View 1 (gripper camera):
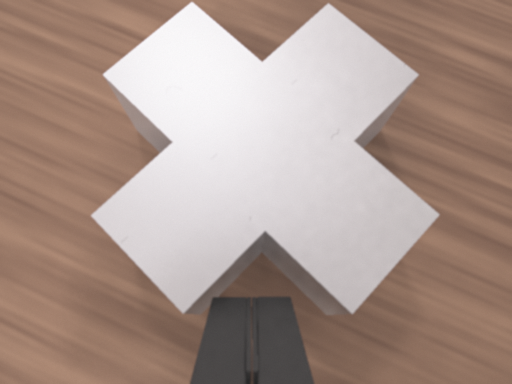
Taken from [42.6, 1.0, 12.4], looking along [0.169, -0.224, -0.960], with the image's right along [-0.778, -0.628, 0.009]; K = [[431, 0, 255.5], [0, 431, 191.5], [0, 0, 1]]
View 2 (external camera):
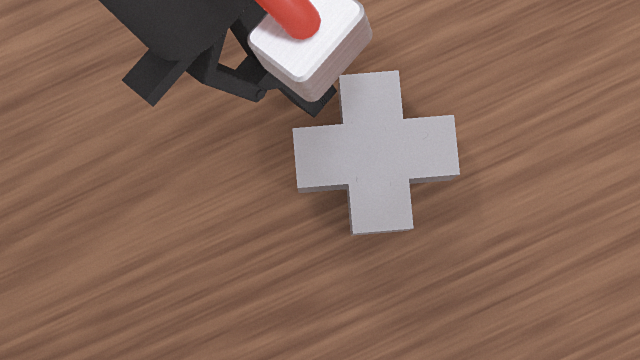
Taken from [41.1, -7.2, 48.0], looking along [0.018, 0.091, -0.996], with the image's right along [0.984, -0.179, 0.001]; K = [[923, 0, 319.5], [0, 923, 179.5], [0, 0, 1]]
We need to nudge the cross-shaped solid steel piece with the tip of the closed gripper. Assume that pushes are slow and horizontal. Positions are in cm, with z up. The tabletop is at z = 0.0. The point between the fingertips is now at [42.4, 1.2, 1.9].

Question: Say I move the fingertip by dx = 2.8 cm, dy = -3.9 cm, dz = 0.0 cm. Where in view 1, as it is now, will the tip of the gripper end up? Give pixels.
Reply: [262, 138]

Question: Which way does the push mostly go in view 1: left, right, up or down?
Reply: up

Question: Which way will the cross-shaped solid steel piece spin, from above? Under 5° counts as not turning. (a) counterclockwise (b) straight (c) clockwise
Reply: b
